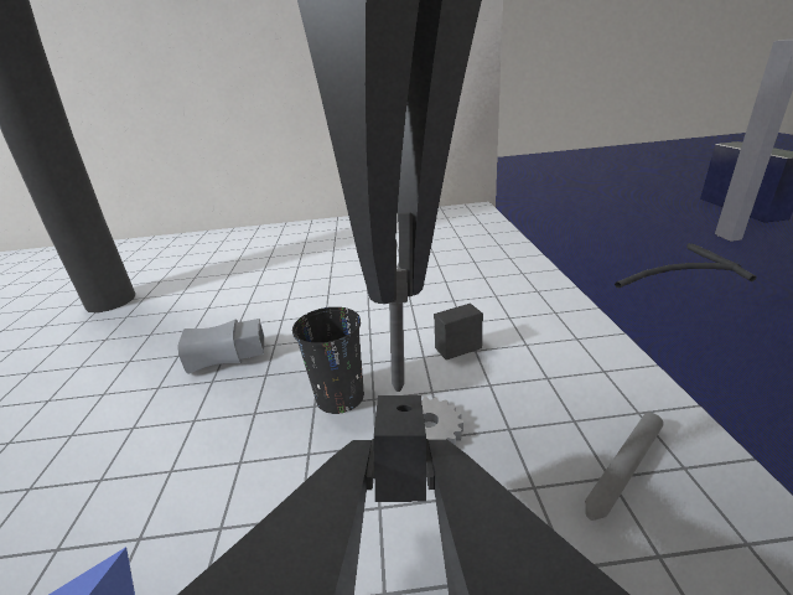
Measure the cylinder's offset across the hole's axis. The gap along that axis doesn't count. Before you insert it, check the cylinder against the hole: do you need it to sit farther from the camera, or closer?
Closer

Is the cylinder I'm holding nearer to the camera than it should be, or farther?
It's farther than it should be.

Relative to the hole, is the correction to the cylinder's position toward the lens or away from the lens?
Toward the lens

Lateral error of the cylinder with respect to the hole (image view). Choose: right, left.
Left

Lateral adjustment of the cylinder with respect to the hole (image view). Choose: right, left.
Right
